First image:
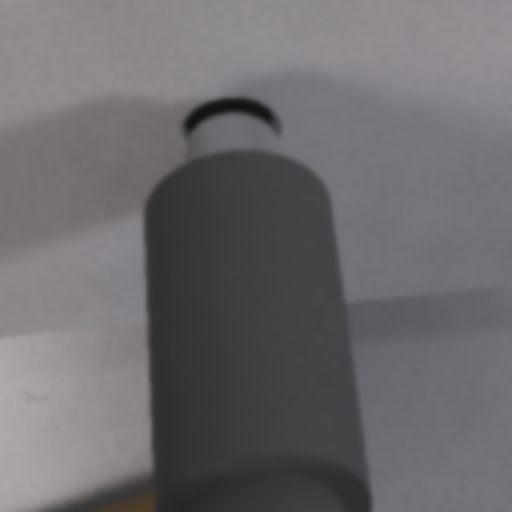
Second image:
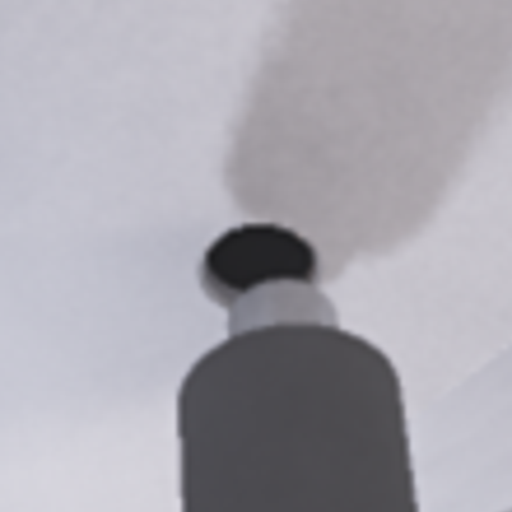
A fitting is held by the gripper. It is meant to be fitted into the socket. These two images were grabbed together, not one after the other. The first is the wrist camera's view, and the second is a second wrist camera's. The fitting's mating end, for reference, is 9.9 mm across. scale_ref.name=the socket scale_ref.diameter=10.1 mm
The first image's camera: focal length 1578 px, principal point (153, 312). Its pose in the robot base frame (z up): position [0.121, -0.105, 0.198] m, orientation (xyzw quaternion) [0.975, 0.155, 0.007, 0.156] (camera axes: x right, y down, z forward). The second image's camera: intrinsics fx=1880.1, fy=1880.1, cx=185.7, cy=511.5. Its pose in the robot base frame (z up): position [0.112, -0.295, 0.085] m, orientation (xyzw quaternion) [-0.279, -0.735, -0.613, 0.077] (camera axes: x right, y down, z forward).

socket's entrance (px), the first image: (229, 131)
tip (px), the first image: (231, 145)
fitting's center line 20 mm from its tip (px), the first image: (244, 292)
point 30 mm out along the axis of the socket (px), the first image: (251, 366)
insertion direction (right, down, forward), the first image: [-0.05, -0.83, 0.56]
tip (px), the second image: (281, 318)
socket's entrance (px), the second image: (259, 270)
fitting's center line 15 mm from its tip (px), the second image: (293, 446)
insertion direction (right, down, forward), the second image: [0.03, -0.75, 0.66]
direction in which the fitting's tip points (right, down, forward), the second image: [-0.03, -0.78, 0.62]
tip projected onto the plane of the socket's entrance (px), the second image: (281, 285)
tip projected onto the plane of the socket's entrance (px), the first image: (228, 115)
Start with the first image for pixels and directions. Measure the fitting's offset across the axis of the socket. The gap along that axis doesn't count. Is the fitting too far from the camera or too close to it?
Too close to the camera, by 3 mm.
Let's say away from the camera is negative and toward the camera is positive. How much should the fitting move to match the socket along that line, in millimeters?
-3 mm
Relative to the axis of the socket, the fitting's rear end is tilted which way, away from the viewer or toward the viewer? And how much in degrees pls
toward, 5 degrees
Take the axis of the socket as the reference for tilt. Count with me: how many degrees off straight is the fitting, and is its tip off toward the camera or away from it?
5 degrees, away from the camera.
